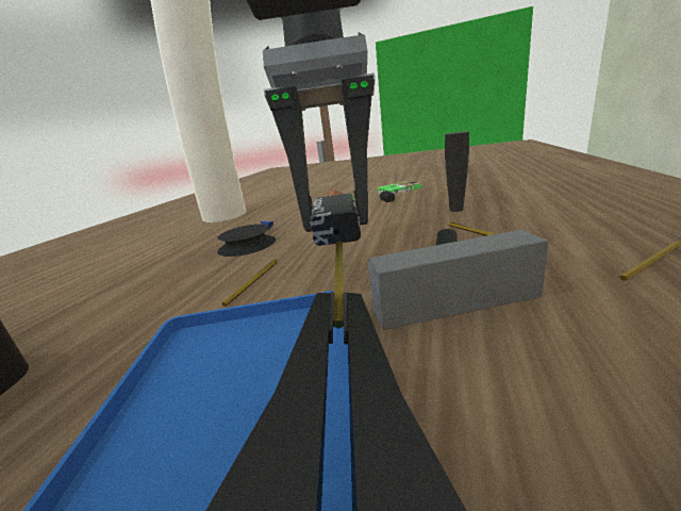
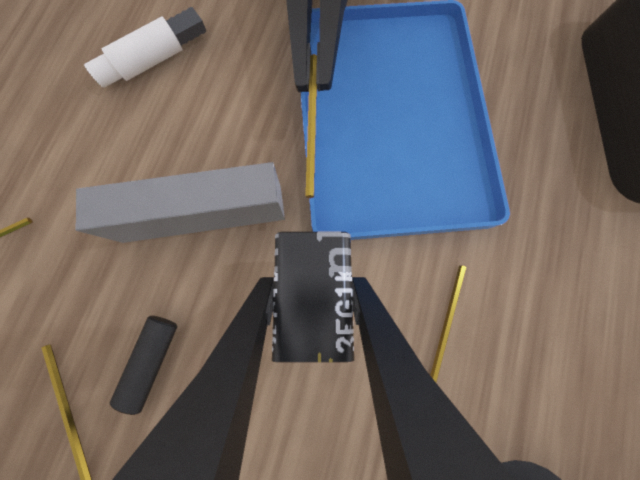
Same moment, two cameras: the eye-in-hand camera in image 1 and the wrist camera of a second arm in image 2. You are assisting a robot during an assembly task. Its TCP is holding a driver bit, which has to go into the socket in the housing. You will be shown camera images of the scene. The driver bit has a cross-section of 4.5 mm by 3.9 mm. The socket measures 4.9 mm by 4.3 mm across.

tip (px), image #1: [339, 243]
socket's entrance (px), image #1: [336, 232]
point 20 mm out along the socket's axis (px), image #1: [337, 243]
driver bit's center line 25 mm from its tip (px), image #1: [339, 261]
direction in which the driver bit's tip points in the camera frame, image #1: [0.01, -0.39, 0.92]
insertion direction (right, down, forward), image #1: [-0.01, -0.39, 0.92]
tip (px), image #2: [309, 197]
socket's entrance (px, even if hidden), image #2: [312, 237]
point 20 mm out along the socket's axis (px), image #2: [312, 196]
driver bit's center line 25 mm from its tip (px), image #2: [311, 149]
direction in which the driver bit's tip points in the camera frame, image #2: [-0.02, 0.97, -0.22]
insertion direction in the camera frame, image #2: [0.00, 0.97, -0.23]
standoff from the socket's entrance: 19.8 mm
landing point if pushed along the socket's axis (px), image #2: [309, 237]
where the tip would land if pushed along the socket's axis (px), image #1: [338, 232]
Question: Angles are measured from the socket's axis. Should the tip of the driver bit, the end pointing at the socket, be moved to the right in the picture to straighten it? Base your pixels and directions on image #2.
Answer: Yes
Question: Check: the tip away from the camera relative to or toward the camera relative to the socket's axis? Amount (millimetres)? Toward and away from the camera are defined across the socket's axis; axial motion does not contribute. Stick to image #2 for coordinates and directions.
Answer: 0.3 mm away
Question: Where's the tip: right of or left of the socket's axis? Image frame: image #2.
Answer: left
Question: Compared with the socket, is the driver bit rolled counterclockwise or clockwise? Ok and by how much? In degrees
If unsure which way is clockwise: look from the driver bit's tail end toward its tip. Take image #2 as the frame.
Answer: Hard to tell from this view: somewhere between 41 degrees clockwise and 2 degrees clockwise. I'd look again from closer, or from another side.
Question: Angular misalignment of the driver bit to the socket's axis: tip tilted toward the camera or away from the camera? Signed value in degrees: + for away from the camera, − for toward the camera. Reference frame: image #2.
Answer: 0
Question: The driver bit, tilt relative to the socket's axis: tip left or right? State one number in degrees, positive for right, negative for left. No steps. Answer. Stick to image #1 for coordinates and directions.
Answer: +2
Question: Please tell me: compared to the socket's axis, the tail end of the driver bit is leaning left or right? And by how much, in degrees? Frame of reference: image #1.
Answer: 2 degrees left
